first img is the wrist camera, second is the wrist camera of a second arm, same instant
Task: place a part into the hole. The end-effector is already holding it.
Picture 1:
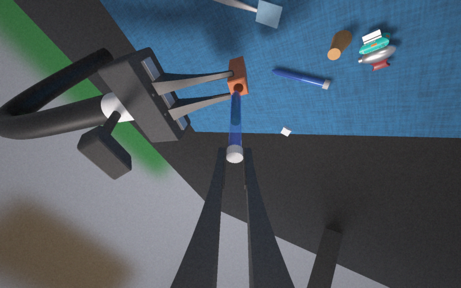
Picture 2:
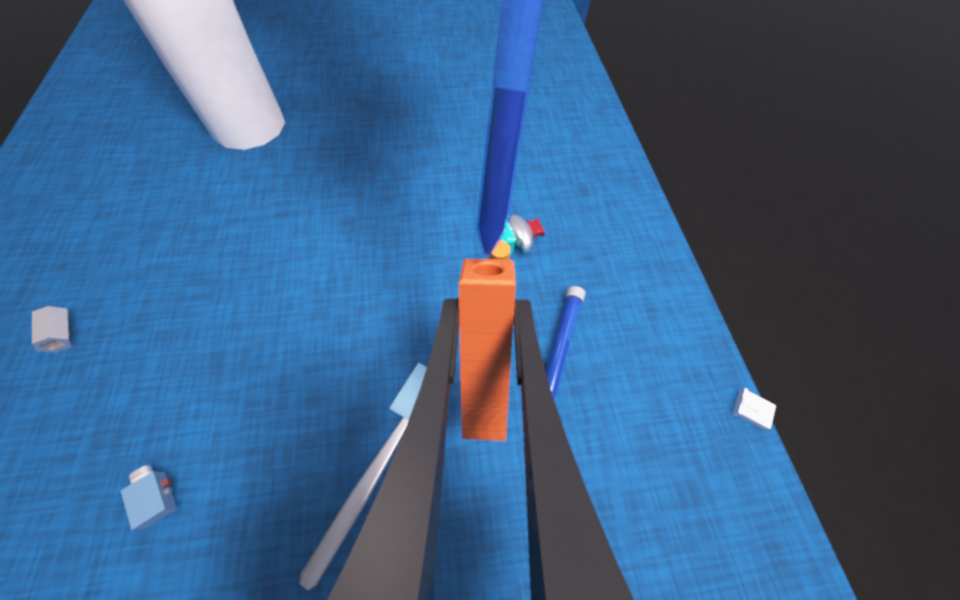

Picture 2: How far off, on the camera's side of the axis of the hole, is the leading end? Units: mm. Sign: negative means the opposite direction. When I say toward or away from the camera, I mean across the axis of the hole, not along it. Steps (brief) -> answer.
Picture 2: leading end at [487, 254], hole at [488, 268]
Picture 1: leading end at [236, 91], hole at [238, 88]
Let g be the gap along the axis, d the offset away from picture 2's camera, and s the offset to the right in picture 2
s ≈ -0.3 mm
In picture 2 it looks 5.8 mm out along the axis: 0.91 g + 0.42 d = 5.8
In picture 1 it looks -3.2 mm across the axis (right is positive): 0.97 d + 0.25 s = -3.2
Solving: g = 7.9 mm, d = -3.2 mm
Answer: 3.2
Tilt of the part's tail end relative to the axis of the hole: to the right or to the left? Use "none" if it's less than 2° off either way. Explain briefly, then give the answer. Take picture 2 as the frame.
Leading end at [487, 254]
50 mm back along its center line: [506, 118]
If it were straight, that would be at [490, 117]
The difference has a component of 15.7 px to the right
At about 2.96 px/mm, that's 15.7 / 2.96 = 5.3 mm
Its tail end leans asin(5.3 / 50) = 6° that way, so its leading end points to the left
Answer: right
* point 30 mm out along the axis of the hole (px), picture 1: [238, 99]
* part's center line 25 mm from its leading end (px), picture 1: [235, 103]
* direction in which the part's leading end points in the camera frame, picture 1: [0.04, -0.74, 0.67]
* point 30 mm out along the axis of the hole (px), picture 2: [489, 197]
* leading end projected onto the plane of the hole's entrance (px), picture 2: [487, 271]
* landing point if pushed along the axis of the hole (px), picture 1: [236, 88]
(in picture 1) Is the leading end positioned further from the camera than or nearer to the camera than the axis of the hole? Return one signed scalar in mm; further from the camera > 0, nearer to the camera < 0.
0.6
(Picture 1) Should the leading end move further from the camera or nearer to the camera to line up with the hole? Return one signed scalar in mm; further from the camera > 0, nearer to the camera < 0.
-0.6
